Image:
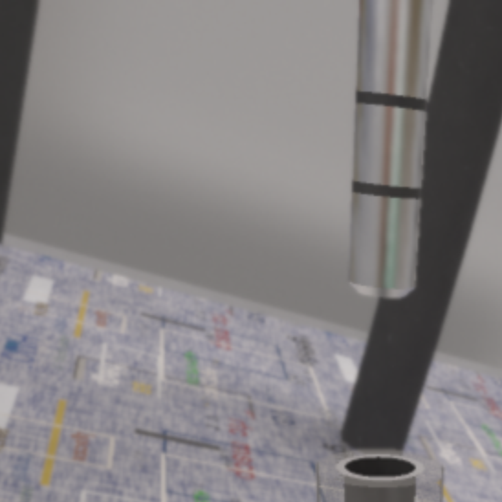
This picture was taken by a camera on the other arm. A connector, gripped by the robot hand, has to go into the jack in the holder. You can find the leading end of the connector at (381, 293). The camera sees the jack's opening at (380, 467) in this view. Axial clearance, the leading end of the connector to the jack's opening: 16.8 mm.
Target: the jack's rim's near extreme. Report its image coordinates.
(380, 478)
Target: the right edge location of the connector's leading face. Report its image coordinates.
(404, 295)
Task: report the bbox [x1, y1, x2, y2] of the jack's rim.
[344, 457, 415, 478]
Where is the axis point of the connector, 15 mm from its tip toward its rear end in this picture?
(389, 125)
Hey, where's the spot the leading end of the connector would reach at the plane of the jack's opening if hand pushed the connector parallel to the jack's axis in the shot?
(380, 461)
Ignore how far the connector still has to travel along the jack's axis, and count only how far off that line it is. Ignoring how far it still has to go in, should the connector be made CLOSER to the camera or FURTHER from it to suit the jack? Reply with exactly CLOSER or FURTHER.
CLOSER
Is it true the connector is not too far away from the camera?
No
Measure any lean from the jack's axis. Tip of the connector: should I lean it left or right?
Right.
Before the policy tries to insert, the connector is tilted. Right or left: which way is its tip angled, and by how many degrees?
Left, 3 degrees
